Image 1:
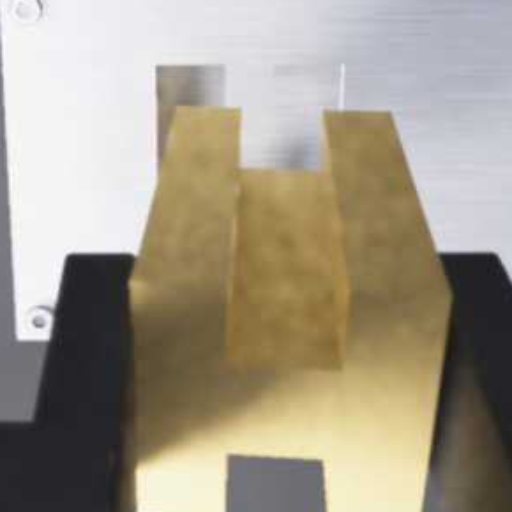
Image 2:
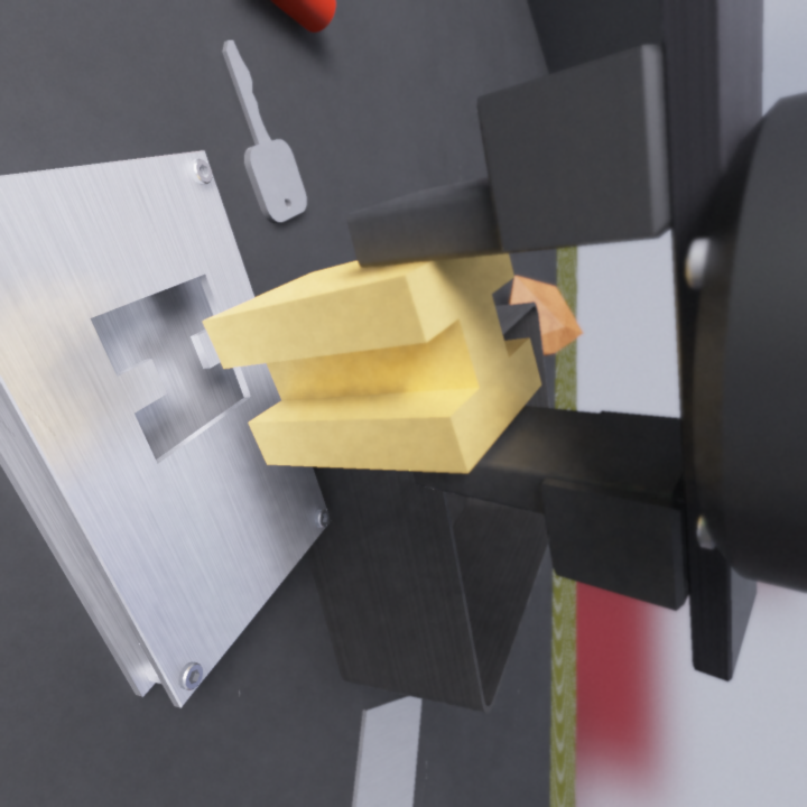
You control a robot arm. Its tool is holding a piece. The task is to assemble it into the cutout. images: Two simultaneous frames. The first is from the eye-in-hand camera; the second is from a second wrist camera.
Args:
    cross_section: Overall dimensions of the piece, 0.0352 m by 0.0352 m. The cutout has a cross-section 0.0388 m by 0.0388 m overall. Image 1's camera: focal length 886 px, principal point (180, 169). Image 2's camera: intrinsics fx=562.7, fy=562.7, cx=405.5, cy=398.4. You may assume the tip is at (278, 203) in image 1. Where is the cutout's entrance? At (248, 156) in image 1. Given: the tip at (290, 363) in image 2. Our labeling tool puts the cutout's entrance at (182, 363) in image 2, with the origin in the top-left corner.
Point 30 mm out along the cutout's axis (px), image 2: (271, 355)
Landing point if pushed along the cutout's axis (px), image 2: (188, 372)
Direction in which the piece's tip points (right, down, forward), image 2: [-0.79, 0.04, 0.61]
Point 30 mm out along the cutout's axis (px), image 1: (260, 198)
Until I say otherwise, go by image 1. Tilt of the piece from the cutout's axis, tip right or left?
Right
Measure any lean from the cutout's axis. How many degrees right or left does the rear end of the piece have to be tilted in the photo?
8.1° right.
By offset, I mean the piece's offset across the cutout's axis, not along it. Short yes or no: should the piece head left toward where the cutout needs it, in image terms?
Yes
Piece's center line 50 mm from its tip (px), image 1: (281, 391)
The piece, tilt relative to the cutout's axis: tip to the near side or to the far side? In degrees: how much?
Near side, 7.7 deg
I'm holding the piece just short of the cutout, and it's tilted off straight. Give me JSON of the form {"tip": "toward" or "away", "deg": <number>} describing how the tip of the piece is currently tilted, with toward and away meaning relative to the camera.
{"tip": "toward", "deg": 7.7}
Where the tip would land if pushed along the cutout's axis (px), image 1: (260, 153)
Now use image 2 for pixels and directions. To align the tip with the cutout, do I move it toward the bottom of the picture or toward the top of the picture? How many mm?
Up, 2.4 mm
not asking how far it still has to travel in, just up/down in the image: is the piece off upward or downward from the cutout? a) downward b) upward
a
